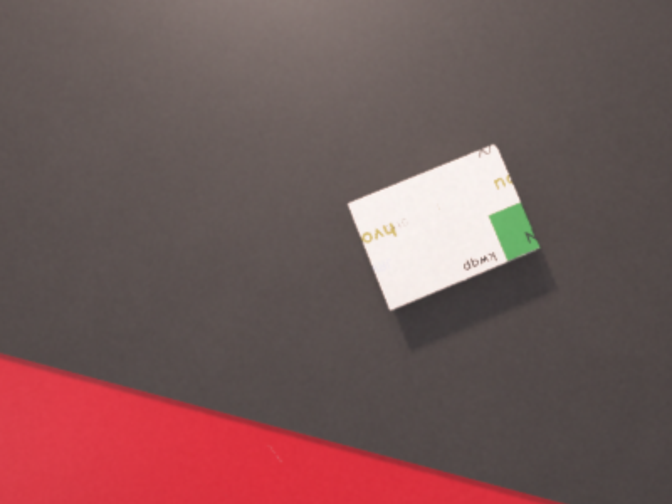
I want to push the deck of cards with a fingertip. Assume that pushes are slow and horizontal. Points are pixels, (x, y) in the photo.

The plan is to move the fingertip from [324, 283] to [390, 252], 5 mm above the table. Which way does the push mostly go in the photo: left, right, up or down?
right

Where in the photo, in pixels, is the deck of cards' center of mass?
[444, 227]

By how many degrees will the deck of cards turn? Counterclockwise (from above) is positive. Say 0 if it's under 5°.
0
